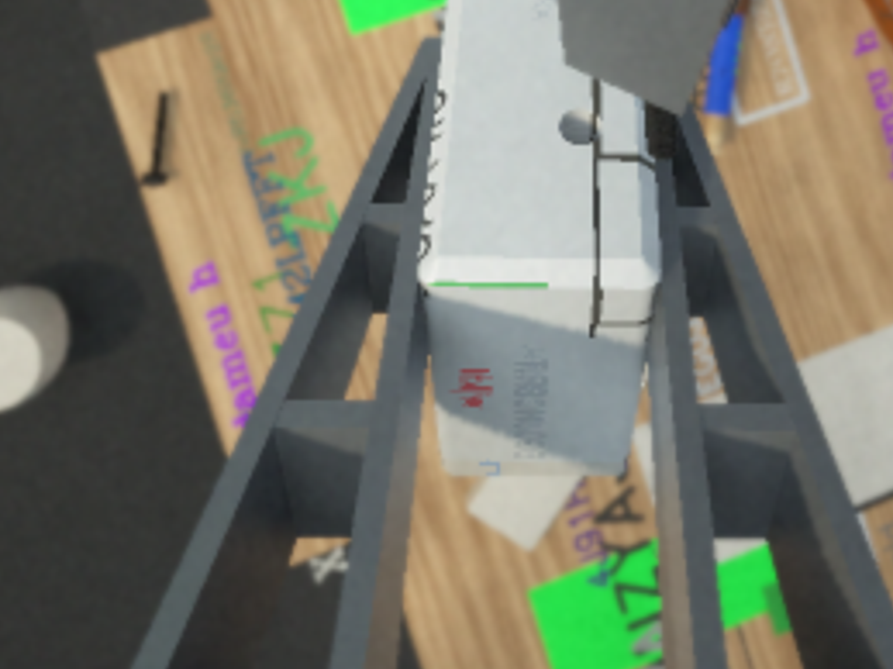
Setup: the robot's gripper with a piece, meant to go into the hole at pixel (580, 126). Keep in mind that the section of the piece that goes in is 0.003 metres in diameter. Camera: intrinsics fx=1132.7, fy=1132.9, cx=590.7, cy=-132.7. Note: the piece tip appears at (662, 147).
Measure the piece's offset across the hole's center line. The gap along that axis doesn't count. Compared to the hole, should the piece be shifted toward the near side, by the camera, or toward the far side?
Toward the far side, 2.6 mm.
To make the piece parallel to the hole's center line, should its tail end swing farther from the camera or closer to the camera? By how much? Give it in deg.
farther, 2 degrees
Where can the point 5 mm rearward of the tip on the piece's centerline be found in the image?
(661, 116)
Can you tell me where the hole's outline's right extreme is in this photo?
(602, 129)
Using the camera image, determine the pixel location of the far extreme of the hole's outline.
(583, 108)
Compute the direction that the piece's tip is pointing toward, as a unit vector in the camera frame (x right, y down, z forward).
[0.06, 0.72, 0.69]
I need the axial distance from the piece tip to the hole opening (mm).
2.0 mm
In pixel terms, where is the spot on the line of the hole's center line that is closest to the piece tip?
(581, 114)
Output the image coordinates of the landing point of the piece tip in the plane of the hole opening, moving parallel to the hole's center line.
(660, 159)
